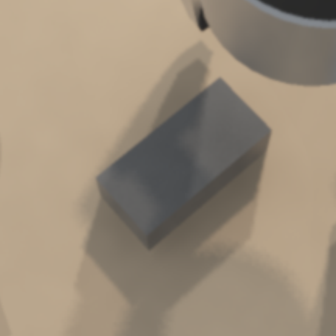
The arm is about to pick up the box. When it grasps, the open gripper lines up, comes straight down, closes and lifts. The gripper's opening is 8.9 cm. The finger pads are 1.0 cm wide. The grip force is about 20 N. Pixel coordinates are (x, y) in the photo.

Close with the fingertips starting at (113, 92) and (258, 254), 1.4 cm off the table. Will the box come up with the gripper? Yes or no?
Yes
